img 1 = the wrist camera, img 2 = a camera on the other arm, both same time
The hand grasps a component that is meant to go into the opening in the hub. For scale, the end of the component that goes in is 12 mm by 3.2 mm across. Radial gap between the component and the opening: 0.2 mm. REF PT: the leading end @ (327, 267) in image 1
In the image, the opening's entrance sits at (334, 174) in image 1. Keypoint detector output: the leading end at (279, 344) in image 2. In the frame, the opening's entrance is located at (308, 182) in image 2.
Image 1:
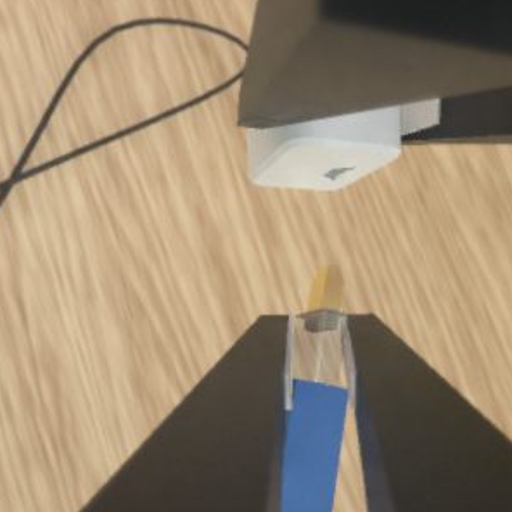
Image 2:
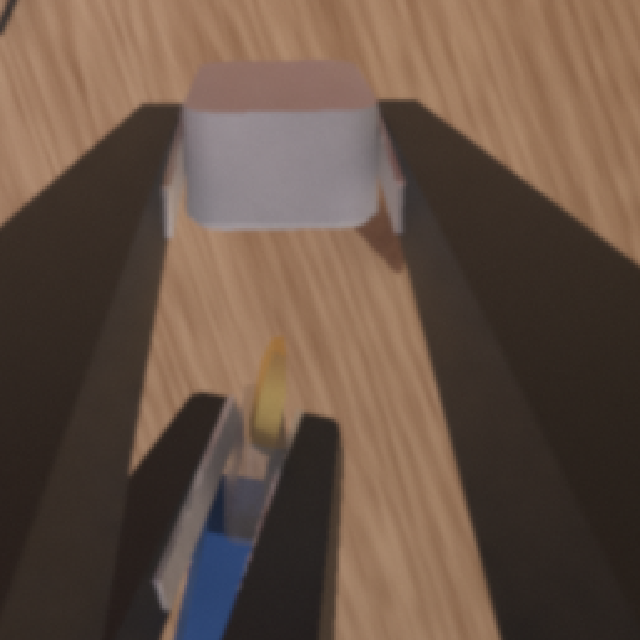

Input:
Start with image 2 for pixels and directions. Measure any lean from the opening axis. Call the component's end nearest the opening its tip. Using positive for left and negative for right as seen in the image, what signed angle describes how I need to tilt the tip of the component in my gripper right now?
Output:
13°

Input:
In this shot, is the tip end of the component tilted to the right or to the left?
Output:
It's tilted to the right.

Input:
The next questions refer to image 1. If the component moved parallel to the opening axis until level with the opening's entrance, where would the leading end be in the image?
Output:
(325, 164)

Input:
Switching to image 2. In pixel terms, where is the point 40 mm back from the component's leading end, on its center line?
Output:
(222, 607)

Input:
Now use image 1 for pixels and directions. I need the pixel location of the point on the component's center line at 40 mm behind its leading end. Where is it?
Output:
(295, 466)

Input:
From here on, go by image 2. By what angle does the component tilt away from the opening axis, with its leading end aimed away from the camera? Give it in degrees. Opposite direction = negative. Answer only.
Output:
6

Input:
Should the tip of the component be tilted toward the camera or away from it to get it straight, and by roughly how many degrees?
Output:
Toward the camera, 6°

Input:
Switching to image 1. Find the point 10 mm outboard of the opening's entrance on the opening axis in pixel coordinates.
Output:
(335, 215)

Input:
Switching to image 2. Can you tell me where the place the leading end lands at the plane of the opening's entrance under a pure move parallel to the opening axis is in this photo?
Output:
(277, 197)

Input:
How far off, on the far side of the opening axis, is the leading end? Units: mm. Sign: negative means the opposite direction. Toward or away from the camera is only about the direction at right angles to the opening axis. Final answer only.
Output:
-6.7

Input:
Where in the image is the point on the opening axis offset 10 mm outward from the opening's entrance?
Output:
(309, 244)

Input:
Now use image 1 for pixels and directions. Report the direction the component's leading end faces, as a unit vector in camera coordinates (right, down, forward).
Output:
[0.16, -0.93, 0.32]
